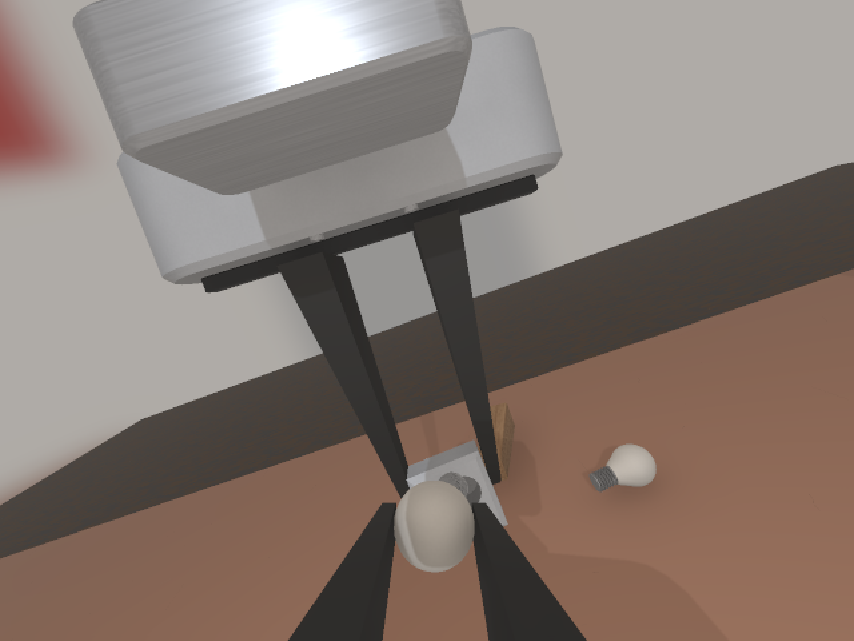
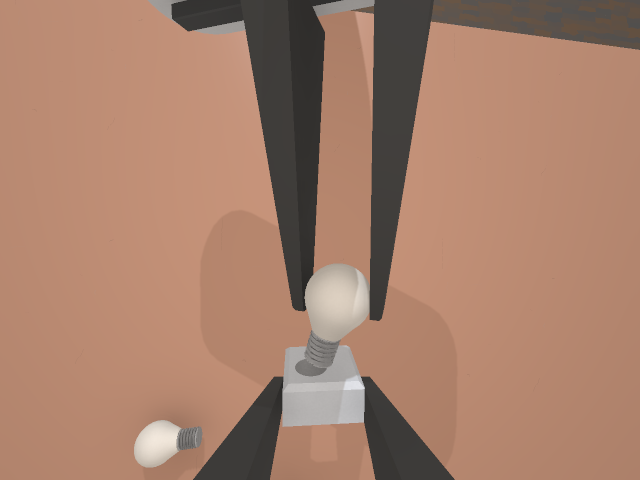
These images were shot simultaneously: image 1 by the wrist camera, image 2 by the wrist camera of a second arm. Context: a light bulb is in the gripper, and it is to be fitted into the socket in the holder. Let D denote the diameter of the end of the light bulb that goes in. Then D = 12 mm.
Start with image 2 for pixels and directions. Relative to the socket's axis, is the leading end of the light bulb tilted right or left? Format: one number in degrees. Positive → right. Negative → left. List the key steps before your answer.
Leading end at (318, 358)
30 mm back along its center line: (340, 289)
If it were straight, that would be at (319, 284)
The difference has a component of 21.4 px right
At about 2.67 px/mm, that's 21.4 / 2.67 = 8.0 mm
Its back end leans asin(8.0 / 30) = 15° that way, so its leading end points left
So: -15
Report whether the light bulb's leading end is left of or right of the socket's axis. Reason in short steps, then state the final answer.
Leading end at (318, 358), socket at (311, 366)
Gap along the axis ≈ 7.7 mm
Pushed straight in, it lands at (318, 376)
Its miss has a component of 7.2 px right
Scale that way ≈ 2.46 px/mm
Offset = 7.2 / 2.46 = 2.9 mm
So: right
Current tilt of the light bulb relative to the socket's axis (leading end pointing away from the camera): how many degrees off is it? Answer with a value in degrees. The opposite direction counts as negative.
5
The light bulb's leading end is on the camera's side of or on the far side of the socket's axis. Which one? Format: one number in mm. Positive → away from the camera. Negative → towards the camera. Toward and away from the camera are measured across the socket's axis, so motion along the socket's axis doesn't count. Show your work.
Image 2: leading end at (318, 358), socket at (311, 366)
Image 1: leading end at (453, 487), socket at (464, 493)
Let g be the gap along the axis, d the offset away from image 2's camera, and s the offset to the right in image 2
s ≈ 2.9 mm
In image 2 it looks 2.9 mm out along the axis: 0.86 g + 0.52 d - 0.01 s = 2.9
In image 1 it looks -2.7 mm out along the axis: 0.42 g + 0.9 d + 0.11 s = -2.7
Solving: g = 7.6 mm, d = -6.9 mm
So: -6.9
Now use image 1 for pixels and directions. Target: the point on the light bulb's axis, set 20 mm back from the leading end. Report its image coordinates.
(439, 513)
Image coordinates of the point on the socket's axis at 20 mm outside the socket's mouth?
(469, 519)
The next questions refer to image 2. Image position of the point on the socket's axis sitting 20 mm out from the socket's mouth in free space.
(311, 321)
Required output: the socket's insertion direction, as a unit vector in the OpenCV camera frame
[-0.01, 0.99, 0.13]
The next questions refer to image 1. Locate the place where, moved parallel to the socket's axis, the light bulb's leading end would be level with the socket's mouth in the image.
(452, 478)
